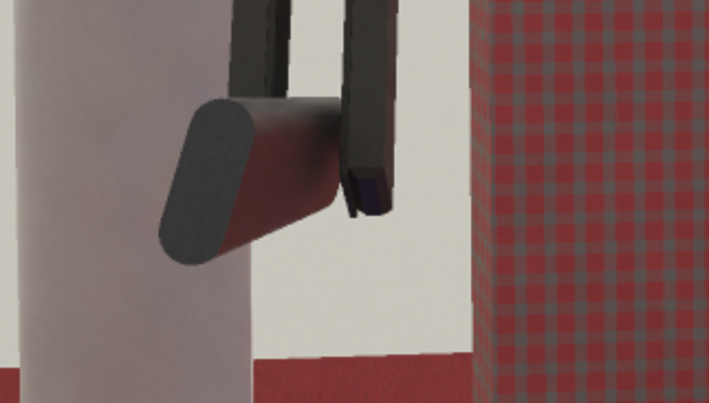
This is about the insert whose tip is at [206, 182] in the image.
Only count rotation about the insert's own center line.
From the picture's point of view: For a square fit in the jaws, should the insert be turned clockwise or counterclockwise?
counterclockwise

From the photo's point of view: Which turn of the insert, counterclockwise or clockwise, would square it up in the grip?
counterclockwise

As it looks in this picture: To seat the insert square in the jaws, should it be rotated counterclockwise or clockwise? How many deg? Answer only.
17 degrees counterclockwise

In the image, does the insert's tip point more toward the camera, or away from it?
toward

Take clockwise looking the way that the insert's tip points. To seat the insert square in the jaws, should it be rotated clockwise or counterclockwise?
clockwise
